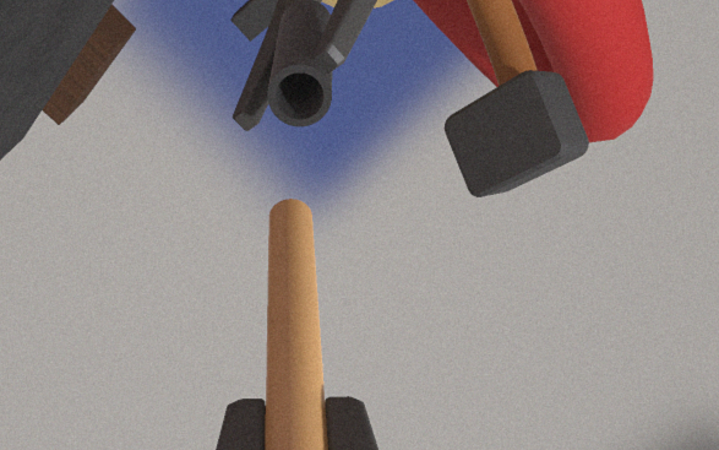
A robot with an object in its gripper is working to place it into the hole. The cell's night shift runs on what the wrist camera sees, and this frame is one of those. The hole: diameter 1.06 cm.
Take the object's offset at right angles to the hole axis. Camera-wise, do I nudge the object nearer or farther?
nearer
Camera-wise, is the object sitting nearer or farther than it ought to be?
farther
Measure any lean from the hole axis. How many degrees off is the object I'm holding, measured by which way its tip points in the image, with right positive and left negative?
-4°
